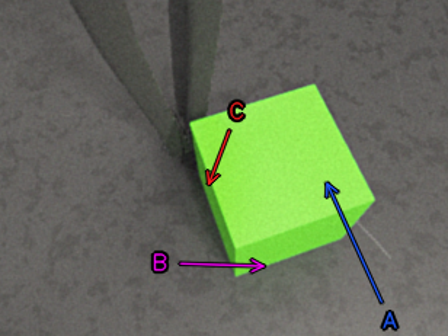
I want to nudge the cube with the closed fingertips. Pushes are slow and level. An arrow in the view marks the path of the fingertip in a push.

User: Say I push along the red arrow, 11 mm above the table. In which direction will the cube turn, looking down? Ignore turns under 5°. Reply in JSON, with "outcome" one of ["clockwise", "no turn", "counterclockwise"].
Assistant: {"outcome": "counterclockwise"}
